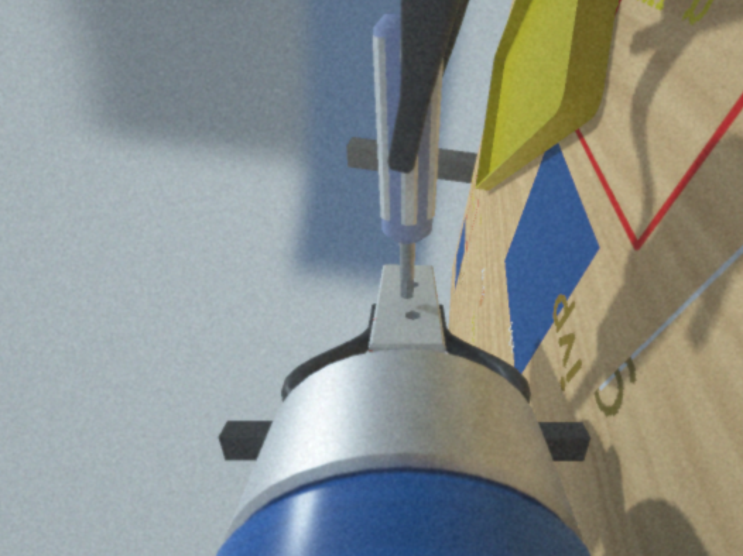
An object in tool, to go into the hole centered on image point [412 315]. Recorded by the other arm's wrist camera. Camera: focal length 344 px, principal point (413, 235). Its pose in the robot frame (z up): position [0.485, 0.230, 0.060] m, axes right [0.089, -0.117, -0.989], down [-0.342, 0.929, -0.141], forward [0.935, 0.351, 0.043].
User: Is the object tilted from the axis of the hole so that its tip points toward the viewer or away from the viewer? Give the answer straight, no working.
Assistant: Away
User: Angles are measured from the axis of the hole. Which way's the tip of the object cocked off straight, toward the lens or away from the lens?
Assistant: Away
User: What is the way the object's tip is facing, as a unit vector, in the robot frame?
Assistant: [0.22, 0.97, -0.08]
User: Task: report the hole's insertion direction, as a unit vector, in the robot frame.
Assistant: [-0.01, 0.99, -0.10]
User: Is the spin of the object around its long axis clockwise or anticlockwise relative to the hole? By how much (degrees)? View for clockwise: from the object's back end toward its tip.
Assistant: Hard to tell from this view: somewhere between 19° clockwise and 20° anticlockwise. A closer look or another angle would help.
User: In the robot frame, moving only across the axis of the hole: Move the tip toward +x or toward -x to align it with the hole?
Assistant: -x
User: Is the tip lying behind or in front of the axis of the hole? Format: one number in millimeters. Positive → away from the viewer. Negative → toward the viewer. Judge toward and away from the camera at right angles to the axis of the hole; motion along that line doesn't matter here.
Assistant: 9.8
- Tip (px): (407, 295)
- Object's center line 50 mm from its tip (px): (407, 184)
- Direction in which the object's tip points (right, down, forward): [-0.01, 0.84, 0.54]
